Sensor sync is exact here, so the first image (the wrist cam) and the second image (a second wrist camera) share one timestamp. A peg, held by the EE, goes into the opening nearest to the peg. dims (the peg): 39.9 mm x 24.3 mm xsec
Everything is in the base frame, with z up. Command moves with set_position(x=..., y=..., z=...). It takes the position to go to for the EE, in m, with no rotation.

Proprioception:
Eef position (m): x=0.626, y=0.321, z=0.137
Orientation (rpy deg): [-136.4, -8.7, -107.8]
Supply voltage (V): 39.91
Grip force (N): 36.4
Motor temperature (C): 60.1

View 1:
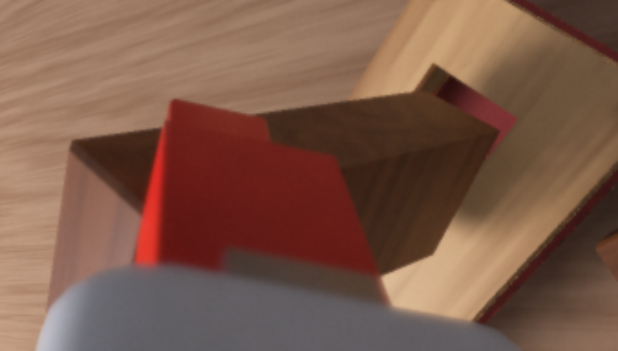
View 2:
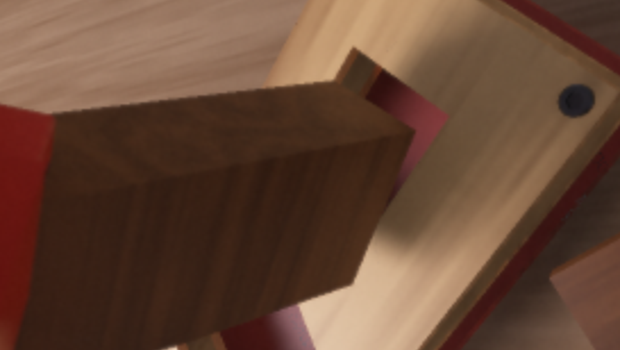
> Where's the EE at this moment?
x=0.626, y=0.321, z=0.137

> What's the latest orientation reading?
[-136.4, -8.7, -107.8]
